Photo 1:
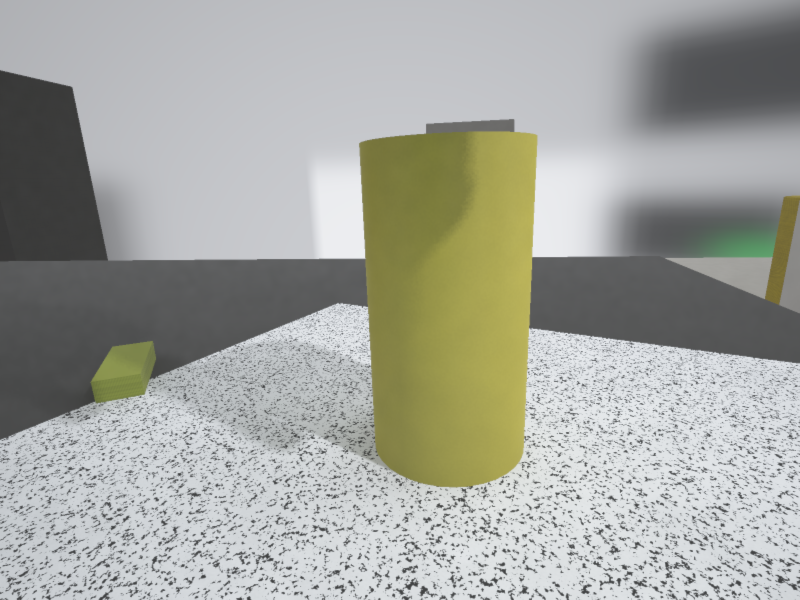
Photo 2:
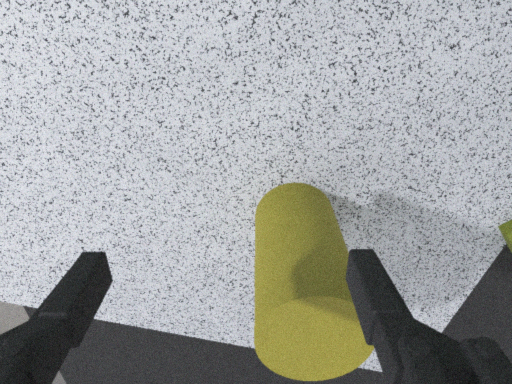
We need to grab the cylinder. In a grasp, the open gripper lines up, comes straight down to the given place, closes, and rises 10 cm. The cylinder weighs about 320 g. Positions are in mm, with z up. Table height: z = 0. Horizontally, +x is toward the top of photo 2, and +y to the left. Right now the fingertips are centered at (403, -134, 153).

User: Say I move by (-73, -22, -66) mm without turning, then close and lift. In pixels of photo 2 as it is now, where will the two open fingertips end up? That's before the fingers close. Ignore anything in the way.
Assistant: (213, 291) and (345, 289)

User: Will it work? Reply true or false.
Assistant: false

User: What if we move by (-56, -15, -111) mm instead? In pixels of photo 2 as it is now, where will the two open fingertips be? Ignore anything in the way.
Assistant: (208, 224) and (323, 223)

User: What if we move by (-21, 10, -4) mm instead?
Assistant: (98, 303) and (310, 302)

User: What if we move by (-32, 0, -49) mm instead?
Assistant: (159, 253) and (316, 251)

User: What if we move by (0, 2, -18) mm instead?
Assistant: (120, 235) and (329, 233)
